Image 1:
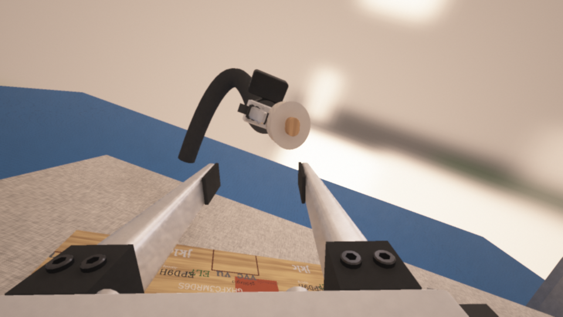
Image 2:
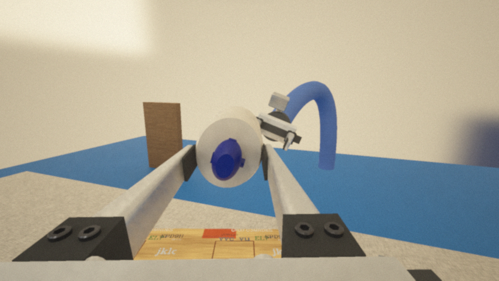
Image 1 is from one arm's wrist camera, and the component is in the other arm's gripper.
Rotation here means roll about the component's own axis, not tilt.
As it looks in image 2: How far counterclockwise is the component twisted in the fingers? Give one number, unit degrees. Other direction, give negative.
-18
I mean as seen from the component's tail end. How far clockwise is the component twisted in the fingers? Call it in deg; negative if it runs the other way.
+18
